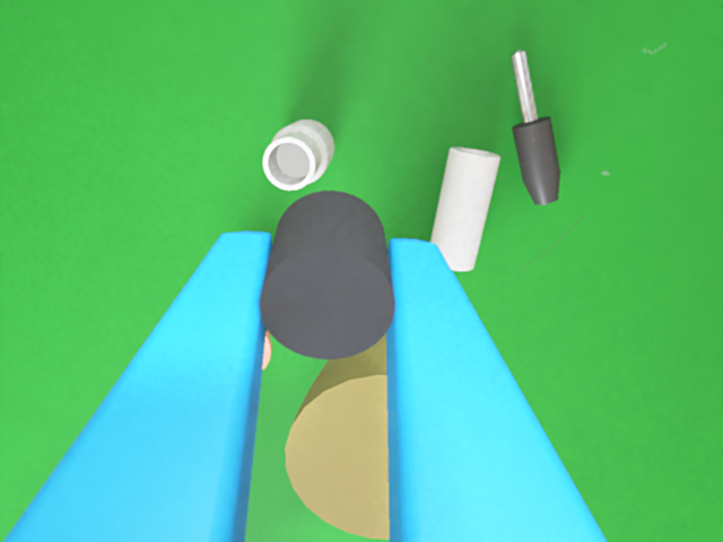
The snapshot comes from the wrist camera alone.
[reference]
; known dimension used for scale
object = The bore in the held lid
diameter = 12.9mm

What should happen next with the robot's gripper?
Swing the held lid's tail end 4 degrees left and 11 degrees up in the image, pivoting on its leading end. Move the held lid 13.7 mm left and 3.5 mm up in the image. Then push it straight on.
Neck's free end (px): (288, 164)
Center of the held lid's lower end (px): (330, 240)
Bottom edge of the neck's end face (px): (290, 190)
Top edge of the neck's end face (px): (287, 137)
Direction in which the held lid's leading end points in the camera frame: [-0.03, -0.52, 0.85]
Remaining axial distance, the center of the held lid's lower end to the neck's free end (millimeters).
Hard to tell when looking along the axis: about 36 to 49 mm. A side view would settle it.
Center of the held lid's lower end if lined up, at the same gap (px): (232, 215)
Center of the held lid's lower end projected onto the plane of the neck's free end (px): (349, 180)
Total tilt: 11 degrees
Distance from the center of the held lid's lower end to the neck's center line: 14.1 mm
